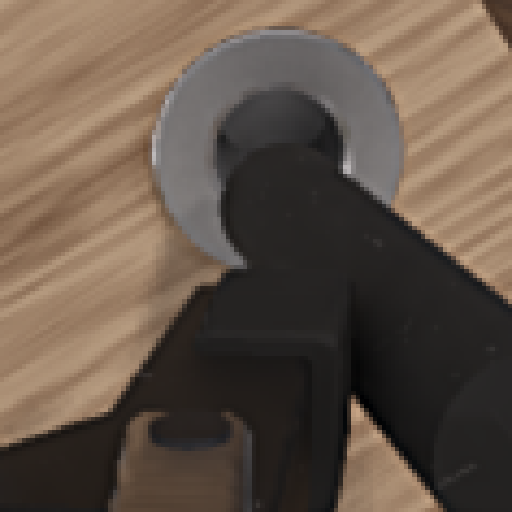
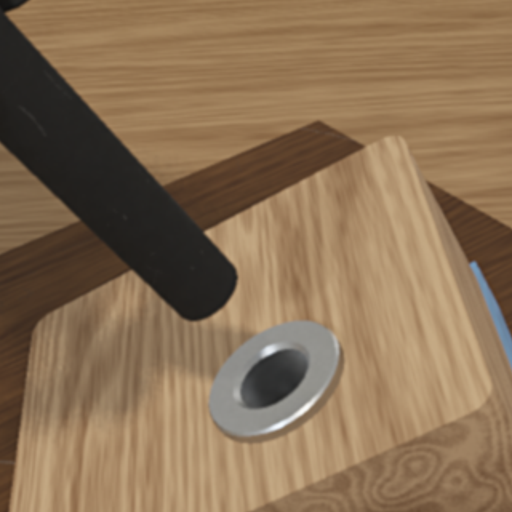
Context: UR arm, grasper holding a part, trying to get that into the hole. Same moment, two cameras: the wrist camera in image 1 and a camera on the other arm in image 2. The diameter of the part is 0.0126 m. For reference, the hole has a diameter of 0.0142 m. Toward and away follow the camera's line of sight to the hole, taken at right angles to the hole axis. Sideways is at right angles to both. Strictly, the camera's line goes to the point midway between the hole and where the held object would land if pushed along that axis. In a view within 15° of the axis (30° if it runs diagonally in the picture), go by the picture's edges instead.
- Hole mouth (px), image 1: (279, 155)
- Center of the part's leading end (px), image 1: (283, 206)
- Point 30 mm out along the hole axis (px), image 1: (289, 223)
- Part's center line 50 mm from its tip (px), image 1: (410, 332)
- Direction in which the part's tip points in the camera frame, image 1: [-0.25, -0.05, 0.97]
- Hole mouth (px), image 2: (271, 374)
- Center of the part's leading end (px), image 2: (206, 290)
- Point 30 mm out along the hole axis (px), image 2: (182, 259)
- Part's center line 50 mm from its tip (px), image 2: (3, 81)
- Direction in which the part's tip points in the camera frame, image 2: [0.48, 0.49, 0.73]
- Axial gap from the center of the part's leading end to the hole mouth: 22 mm
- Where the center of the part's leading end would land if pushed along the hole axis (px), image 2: (270, 373)
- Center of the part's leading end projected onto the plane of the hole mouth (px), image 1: (277, 157)

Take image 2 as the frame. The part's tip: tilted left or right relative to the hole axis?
Right

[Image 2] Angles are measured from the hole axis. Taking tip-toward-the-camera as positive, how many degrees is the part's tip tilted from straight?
-8 degrees

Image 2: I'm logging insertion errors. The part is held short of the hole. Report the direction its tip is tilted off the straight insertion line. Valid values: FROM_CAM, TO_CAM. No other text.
FROM_CAM

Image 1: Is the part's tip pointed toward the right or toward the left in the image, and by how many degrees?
Toward the left, 9°

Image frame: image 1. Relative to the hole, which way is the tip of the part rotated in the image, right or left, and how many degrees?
Left, 9 degrees
